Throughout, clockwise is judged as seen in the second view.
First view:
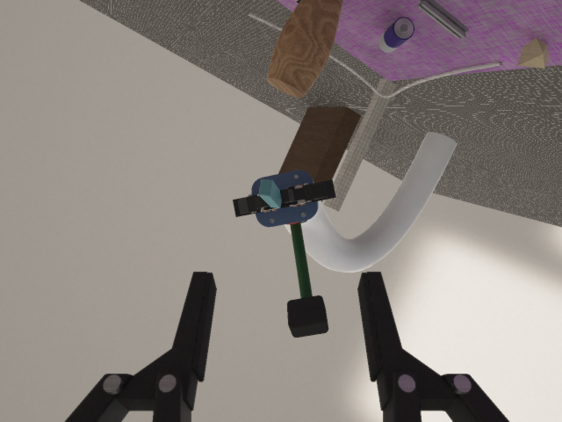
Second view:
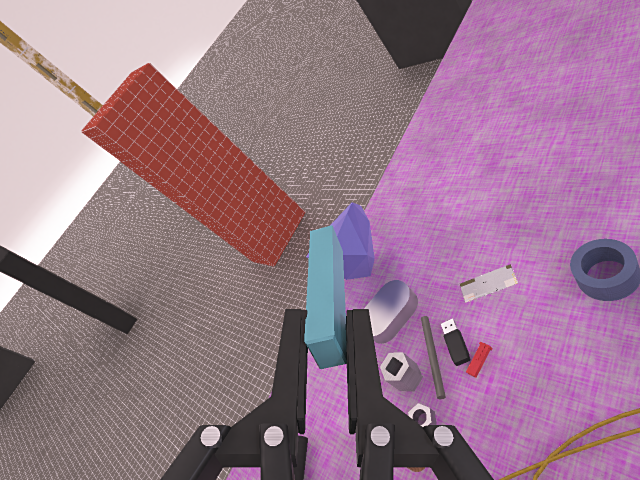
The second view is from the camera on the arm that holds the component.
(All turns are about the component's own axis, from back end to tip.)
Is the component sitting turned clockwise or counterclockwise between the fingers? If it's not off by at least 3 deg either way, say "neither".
counterclockwise
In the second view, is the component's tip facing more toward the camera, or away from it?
away
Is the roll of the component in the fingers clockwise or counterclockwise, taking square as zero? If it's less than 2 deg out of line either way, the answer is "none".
counterclockwise
